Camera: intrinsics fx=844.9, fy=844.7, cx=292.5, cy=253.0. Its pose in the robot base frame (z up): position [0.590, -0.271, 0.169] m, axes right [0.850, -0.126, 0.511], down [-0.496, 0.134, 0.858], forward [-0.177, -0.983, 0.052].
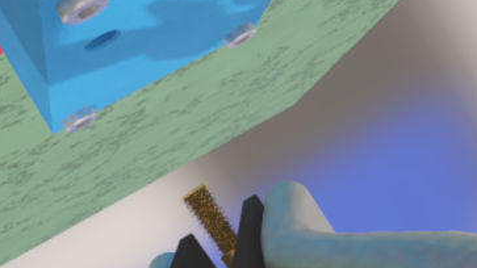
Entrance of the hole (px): (102, 41)
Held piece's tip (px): (193, 191)
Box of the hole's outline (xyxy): [85, 30, 118, 51]
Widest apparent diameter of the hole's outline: 38 px
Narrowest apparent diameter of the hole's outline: 11 px
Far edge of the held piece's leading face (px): (194, 192)
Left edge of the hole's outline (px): (85, 51)
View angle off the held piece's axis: 86°
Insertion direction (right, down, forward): [-0.51, -0.86, -0.05]
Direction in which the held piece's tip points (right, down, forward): [-0.56, -0.83, -0.05]
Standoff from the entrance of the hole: 27 mm
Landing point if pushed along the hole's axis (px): (100, 35)
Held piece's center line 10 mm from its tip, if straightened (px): (227, 247)

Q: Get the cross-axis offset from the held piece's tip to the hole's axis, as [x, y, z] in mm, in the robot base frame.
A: [-0.9, -3.0, 0.0]

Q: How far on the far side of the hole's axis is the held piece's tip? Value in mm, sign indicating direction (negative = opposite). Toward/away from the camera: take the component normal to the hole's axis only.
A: -3

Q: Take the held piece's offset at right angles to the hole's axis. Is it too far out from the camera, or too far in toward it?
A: Too far in toward the camera, 3 mm.

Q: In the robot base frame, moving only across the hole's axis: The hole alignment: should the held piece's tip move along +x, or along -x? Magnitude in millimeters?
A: 1 mm -x

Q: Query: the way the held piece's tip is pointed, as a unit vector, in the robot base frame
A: [-0.06, 0.01, -1.00]

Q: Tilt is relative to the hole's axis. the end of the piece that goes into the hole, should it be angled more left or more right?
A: right

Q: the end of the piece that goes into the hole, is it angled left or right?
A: left

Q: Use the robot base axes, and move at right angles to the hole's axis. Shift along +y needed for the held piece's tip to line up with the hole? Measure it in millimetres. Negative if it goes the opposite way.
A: -3
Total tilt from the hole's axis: 3°
